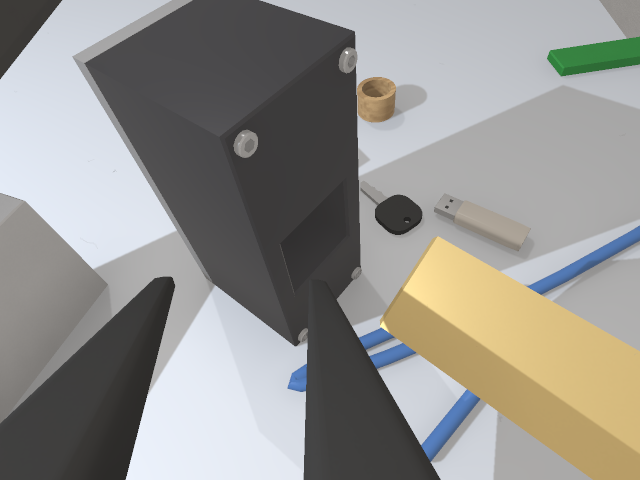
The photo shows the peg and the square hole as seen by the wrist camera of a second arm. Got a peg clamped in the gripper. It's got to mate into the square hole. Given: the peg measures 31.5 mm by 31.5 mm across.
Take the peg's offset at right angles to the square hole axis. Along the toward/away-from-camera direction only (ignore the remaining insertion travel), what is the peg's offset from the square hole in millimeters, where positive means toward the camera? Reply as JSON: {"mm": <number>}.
{"mm": 7.3}
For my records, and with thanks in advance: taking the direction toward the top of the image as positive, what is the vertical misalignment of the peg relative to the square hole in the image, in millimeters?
+4.0 mm
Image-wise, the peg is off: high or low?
High
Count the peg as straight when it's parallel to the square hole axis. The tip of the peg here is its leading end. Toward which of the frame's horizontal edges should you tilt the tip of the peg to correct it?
Toward the bottom edge
